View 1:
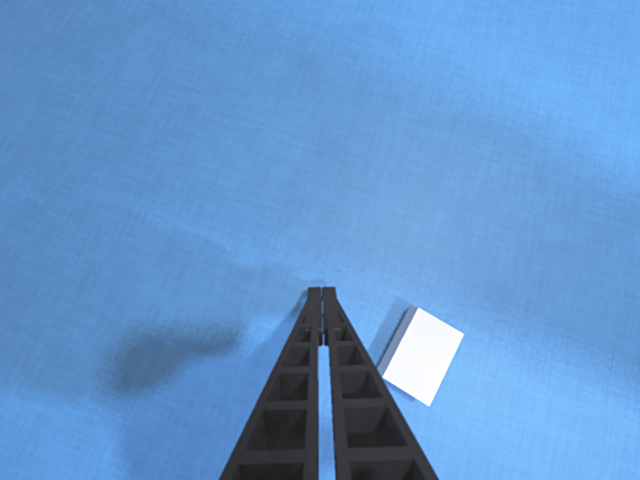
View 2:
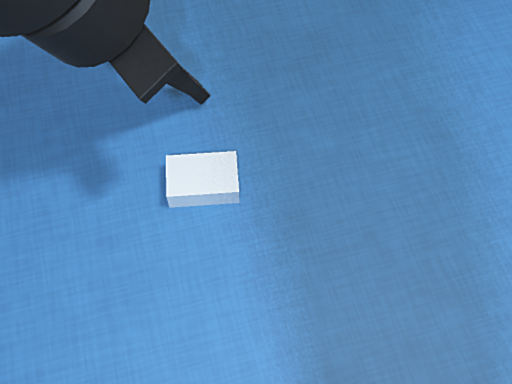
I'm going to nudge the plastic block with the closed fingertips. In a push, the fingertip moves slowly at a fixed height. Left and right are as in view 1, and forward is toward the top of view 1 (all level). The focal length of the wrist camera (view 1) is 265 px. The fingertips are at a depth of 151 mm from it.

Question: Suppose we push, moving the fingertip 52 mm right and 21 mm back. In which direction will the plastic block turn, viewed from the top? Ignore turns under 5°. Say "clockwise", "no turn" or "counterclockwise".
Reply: clockwise
